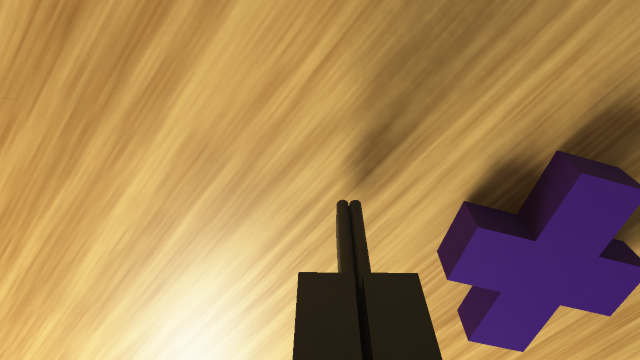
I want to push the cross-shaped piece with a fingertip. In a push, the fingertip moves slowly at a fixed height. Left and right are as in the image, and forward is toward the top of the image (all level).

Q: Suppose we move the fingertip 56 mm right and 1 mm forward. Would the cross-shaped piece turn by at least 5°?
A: Yes

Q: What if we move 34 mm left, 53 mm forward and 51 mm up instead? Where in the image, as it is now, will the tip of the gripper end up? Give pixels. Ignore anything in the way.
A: [183, 136]

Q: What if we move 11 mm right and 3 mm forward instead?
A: [381, 209]
